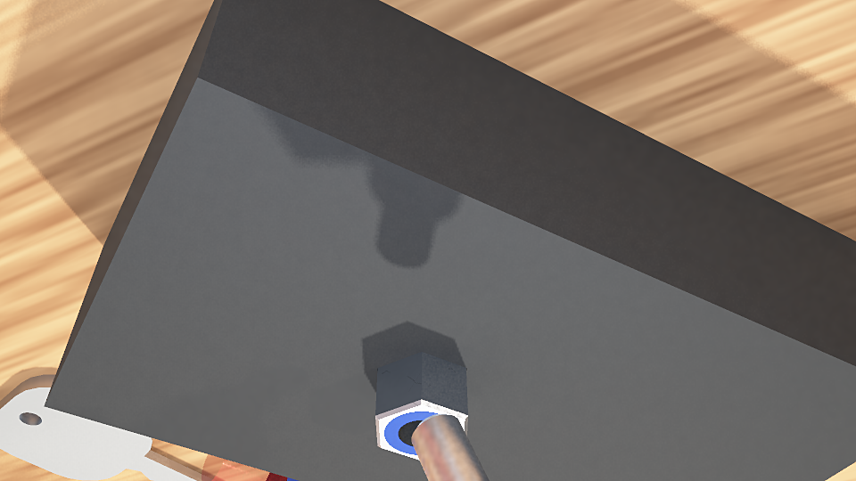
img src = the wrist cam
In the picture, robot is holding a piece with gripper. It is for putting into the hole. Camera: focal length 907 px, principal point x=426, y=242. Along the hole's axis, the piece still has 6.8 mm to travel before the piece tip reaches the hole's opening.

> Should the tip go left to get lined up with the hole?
Yes
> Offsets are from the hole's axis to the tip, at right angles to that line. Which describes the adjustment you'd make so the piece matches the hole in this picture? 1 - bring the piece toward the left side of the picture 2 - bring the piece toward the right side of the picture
1
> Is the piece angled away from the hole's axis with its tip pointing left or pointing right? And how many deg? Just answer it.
21° left
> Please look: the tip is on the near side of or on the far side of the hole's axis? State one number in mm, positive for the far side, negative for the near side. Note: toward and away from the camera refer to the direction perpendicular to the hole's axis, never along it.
-11.3
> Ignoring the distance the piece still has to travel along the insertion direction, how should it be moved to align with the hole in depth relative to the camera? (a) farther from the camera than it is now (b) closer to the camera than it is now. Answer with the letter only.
a
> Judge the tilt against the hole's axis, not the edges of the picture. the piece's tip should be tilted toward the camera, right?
yes
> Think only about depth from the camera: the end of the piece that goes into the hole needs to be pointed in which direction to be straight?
Toward the camera
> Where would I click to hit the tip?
x=433, y=426
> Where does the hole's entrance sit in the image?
x=421, y=433
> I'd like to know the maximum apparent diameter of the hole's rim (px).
48
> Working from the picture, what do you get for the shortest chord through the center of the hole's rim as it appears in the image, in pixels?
27
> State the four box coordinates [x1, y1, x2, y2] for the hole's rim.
[398, 419, 445, 447]
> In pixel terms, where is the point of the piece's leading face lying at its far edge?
x=433, y=437
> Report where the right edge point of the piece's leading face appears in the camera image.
x=450, y=421
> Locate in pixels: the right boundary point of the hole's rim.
x=445, y=433
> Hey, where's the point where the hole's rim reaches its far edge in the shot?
x=422, y=447
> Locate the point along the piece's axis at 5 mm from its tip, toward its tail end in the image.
x=450, y=463
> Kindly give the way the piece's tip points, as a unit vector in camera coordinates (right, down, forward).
[-0.35, -0.61, 0.71]
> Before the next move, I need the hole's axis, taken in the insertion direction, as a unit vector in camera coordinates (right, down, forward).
[0.00, -0.69, 0.72]
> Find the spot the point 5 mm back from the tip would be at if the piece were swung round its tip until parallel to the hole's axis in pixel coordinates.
x=433, y=467
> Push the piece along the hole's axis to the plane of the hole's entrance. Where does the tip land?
x=432, y=375
